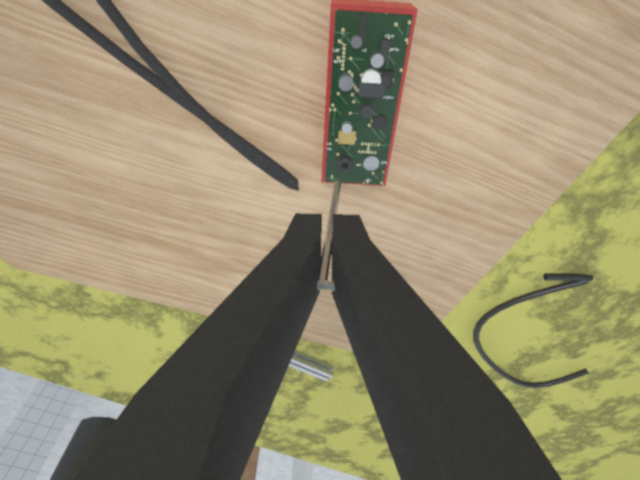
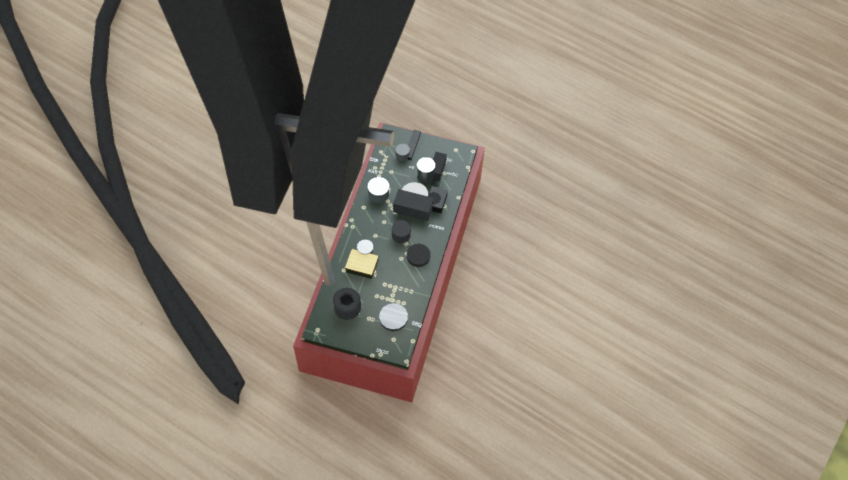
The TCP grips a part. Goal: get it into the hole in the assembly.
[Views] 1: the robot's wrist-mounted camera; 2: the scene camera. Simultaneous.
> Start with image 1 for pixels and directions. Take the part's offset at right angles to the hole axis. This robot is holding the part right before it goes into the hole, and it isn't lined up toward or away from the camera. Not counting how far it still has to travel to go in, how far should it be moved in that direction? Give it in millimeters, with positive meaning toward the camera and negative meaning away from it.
+1.6 mm
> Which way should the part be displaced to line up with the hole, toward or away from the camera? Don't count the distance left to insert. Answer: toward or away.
toward
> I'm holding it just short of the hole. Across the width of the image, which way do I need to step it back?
To the right.
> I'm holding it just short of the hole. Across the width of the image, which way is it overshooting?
To the left.
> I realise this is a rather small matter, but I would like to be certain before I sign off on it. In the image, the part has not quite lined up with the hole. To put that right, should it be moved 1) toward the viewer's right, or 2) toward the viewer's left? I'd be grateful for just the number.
1
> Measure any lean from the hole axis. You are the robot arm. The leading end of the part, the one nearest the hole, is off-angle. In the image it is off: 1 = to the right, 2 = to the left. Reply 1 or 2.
1
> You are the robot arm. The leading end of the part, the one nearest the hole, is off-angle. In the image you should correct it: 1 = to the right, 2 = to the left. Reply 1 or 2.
2
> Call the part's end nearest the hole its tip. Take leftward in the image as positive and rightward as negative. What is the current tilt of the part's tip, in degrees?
-5°
